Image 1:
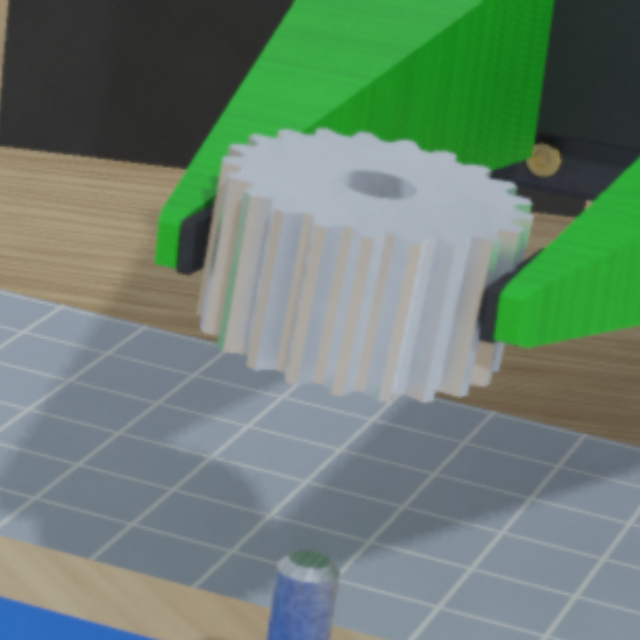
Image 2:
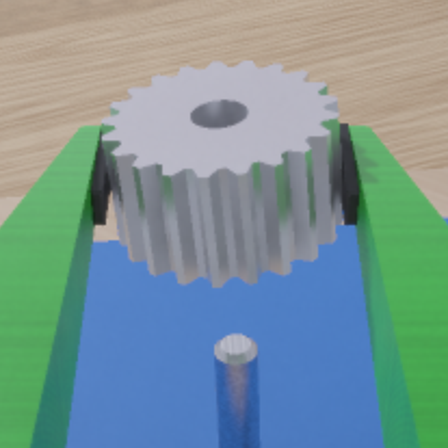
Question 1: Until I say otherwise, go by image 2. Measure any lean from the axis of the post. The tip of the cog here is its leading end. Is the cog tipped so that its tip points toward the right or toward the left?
Its tip points toward the right.

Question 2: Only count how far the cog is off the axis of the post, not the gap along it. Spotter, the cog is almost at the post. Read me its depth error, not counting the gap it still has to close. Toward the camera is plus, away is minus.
+1.7 mm

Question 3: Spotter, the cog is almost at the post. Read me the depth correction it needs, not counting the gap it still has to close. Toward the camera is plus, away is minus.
-1.7 mm

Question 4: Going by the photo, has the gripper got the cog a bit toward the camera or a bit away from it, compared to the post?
A bit toward the camera, 1.7 mm.
